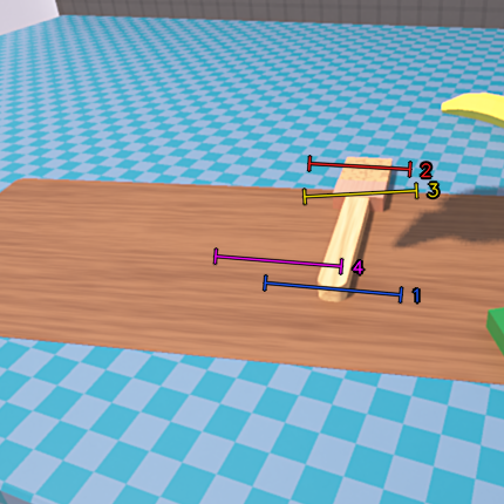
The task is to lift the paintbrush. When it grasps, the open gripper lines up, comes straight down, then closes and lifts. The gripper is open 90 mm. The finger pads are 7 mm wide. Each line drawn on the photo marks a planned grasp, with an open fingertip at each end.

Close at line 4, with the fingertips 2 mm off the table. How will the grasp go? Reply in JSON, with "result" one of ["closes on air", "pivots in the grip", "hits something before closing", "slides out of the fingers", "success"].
{"result": "hits something before closing"}
